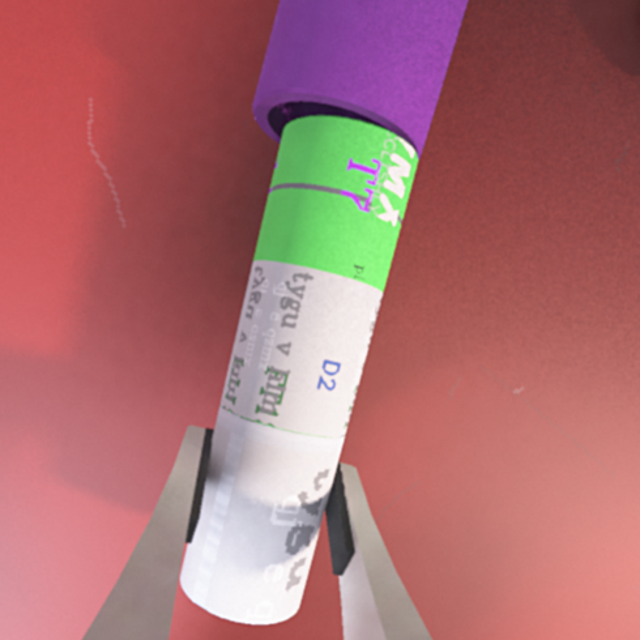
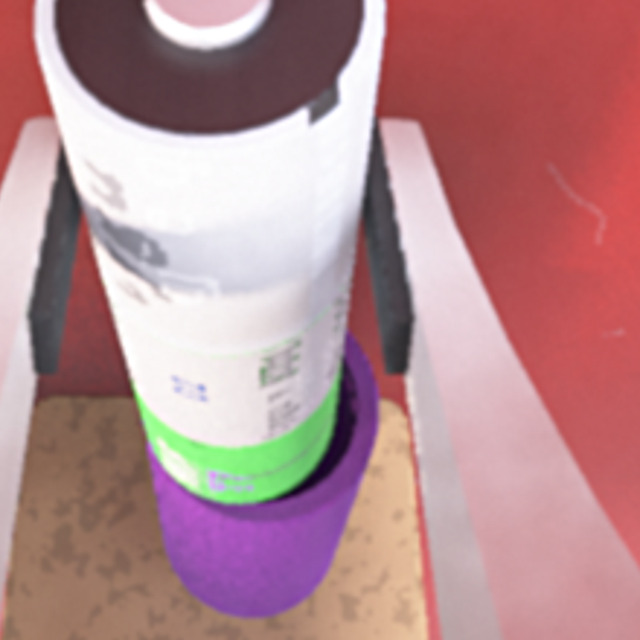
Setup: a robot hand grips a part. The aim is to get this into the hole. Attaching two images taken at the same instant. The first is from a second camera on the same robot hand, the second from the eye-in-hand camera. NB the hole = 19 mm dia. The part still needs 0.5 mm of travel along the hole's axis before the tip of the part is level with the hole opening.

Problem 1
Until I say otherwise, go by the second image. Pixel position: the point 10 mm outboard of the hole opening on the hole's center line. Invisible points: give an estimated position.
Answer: [265, 365]

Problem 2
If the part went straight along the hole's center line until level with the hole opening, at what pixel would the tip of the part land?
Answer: [239, 406]

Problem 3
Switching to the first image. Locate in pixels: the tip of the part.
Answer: [350, 146]

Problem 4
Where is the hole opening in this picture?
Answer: [334, 138]

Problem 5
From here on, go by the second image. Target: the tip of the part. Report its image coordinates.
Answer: [239, 405]

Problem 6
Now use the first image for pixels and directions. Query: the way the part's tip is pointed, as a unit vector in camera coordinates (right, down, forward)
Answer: [0.24, -0.96, -0.14]

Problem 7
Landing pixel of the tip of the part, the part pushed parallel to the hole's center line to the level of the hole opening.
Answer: [351, 142]

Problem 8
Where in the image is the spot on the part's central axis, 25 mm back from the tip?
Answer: [304, 329]

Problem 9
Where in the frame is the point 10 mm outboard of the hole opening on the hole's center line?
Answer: [313, 212]

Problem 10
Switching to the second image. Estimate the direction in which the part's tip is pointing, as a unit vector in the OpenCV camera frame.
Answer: [0.03, 0.59, 0.81]

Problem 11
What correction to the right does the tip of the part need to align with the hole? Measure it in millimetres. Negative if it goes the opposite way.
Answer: +2.2

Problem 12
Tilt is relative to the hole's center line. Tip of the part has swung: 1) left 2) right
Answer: 2

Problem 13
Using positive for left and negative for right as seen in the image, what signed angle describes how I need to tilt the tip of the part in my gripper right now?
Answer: 2°

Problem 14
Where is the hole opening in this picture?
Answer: [262, 401]

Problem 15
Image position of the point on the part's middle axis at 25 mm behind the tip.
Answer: [231, 303]
